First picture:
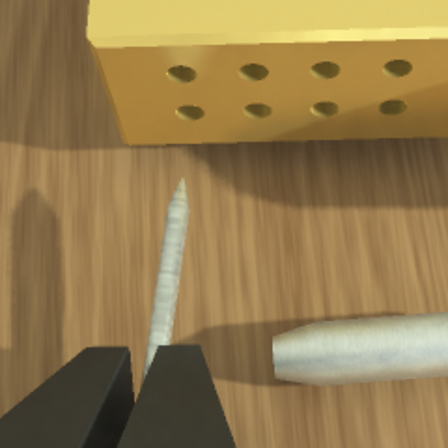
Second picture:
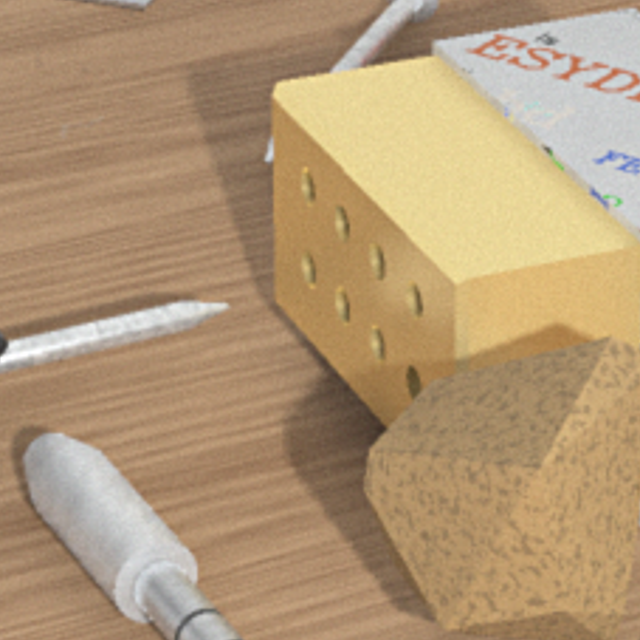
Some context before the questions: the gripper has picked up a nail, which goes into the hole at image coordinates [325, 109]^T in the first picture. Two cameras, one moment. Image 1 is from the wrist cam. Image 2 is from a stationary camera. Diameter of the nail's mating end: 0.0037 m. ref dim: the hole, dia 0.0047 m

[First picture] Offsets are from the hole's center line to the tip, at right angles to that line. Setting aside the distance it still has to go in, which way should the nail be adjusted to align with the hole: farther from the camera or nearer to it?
Nearer

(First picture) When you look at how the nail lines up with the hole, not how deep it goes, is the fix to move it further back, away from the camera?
No

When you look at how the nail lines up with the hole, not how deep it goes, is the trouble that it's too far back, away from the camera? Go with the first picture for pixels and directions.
Yes

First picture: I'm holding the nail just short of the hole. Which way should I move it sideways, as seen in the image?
Right.

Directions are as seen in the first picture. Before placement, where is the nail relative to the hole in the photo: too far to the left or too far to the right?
It's too far to the left.

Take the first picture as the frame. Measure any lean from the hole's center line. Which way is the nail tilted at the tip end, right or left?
Right

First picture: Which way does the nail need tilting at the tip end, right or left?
Left

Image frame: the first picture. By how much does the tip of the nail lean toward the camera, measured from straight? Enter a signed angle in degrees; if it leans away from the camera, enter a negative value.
7°

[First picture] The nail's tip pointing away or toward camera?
toward
